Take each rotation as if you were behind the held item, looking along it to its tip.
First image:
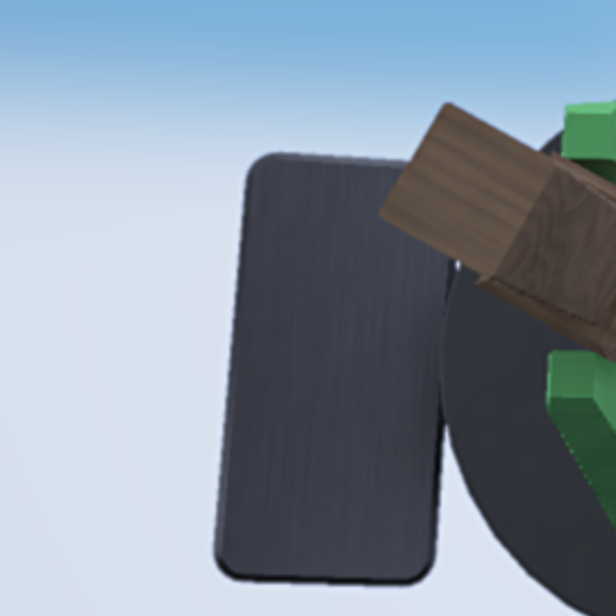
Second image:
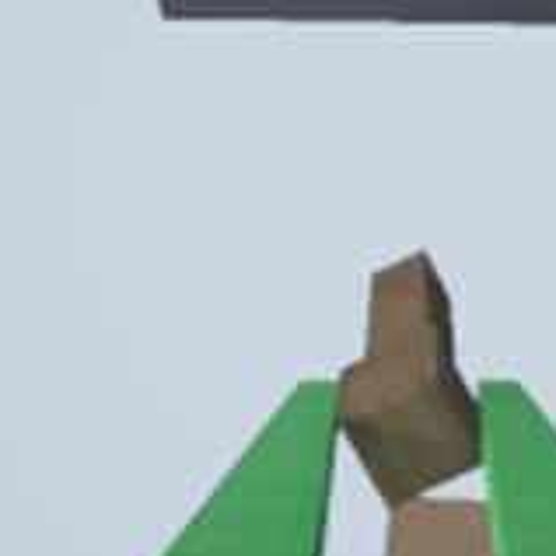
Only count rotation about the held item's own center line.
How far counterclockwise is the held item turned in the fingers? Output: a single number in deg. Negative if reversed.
27
